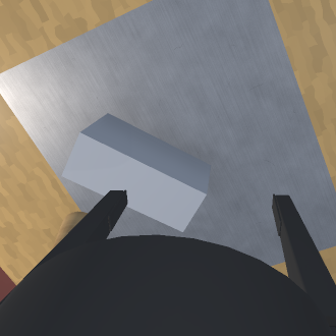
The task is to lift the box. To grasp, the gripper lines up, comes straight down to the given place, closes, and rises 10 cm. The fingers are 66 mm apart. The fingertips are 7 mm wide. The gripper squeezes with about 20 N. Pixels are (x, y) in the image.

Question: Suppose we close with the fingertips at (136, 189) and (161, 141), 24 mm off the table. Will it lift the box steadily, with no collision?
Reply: Yes.
